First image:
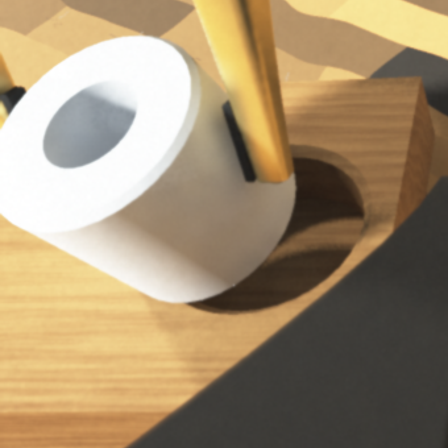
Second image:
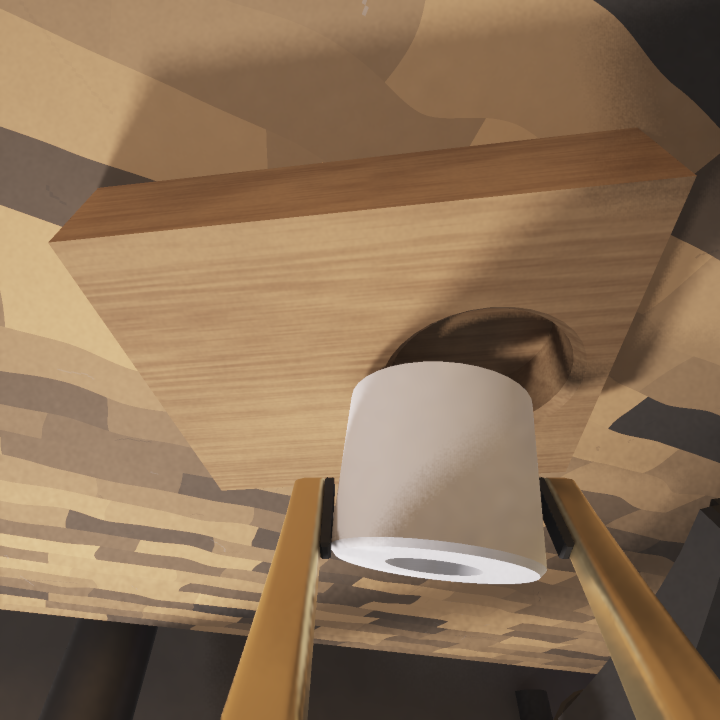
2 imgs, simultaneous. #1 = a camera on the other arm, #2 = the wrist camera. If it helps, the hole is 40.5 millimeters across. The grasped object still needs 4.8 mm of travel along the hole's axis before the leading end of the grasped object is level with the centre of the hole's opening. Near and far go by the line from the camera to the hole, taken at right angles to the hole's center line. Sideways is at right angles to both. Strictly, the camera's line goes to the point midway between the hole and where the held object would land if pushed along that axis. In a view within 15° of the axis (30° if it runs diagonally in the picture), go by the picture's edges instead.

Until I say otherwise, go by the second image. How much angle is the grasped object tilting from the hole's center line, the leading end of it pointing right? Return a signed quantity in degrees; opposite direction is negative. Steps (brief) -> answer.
Leading end at [438, 408]
30 mm back along its center line: [433, 555]
If it were straight, that would be at [460, 547]
The difference has a component of 30.3 px left
At about 5.67 px/mm, that's 30.3 / 5.67 = 5.3 mm
Its back end leans asin(5.3 / 30) = 10° that way, so its leading end points right
=> 10
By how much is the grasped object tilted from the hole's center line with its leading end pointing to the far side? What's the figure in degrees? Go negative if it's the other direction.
-10
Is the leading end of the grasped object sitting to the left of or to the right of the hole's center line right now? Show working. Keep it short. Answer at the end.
Leading end at [438, 408], hole at [480, 384]
Gap along the axis ≈ 4.8 mm
Pushed straight in, it lands at [436, 391]
Its miss has a component of 44.7 px left
Scale that way ≈ 4.55 px/mm
Offset = 44.7 / 4.55 = 9.8 mm
=> Left
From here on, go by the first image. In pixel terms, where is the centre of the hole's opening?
[264, 221]
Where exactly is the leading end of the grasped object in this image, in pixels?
[207, 212]
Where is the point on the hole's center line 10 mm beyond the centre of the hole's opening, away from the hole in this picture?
[246, 189]
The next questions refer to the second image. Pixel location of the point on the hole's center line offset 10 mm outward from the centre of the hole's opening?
[489, 421]
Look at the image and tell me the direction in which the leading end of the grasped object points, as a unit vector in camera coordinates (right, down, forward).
[0.12, -0.84, 0.52]
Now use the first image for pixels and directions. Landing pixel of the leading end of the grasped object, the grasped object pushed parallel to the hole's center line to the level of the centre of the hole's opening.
[217, 227]
